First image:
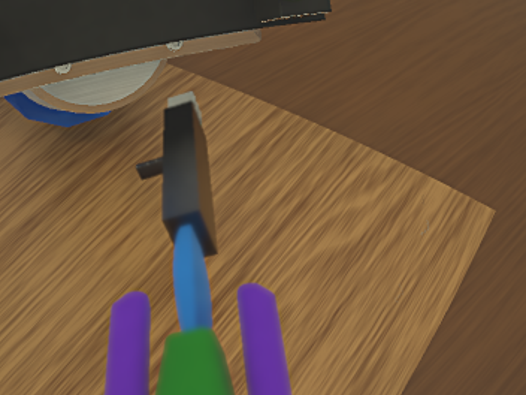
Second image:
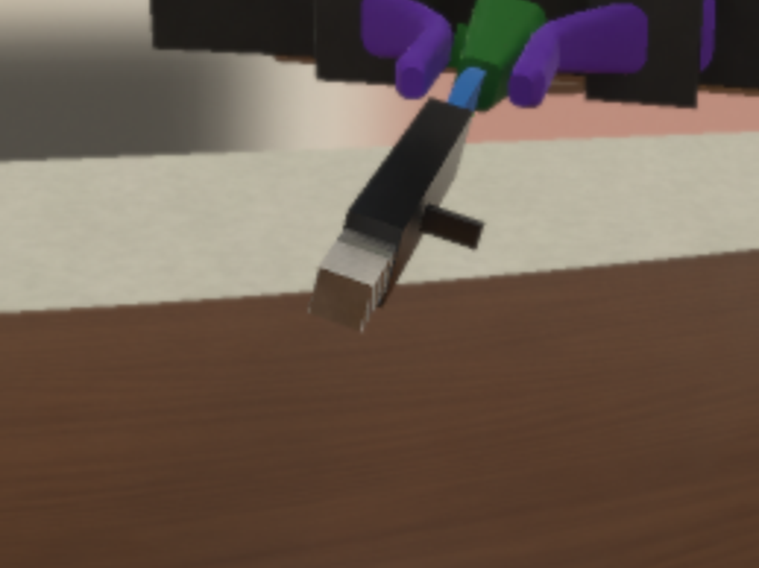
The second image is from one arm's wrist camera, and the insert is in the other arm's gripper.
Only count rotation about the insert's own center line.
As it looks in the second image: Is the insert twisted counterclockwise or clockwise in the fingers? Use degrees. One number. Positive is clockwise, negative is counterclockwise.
14

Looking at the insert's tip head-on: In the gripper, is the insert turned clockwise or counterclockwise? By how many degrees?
14° clockwise

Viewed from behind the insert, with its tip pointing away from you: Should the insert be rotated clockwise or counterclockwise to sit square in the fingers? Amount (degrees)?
14° clockwise

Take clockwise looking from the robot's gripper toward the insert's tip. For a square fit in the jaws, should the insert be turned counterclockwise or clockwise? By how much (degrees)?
14° clockwise
